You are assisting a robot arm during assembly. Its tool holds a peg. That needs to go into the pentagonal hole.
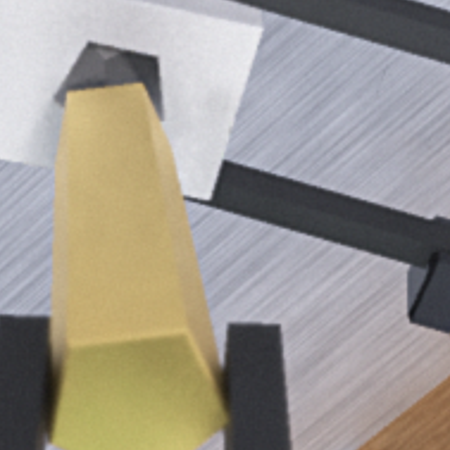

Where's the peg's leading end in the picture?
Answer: (111, 136)
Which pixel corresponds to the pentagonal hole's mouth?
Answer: (112, 94)
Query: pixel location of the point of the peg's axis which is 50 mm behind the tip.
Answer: (122, 249)
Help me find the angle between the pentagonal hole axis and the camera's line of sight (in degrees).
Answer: 28 degrees
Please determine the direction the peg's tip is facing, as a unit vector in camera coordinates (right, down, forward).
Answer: [-0.05, -0.50, 0.86]
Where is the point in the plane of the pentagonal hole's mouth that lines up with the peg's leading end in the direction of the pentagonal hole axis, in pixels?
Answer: (112, 94)
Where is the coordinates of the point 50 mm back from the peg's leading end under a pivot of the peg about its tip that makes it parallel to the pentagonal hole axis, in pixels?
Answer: (104, 308)
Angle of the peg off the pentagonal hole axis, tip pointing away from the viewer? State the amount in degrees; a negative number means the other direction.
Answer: 11
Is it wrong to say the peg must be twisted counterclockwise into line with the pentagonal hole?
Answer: Yes
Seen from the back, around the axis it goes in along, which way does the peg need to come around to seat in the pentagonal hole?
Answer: Clockwise
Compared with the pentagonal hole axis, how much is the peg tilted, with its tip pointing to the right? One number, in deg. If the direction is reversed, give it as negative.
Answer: -2
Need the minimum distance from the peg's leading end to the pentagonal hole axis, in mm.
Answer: 0 mm
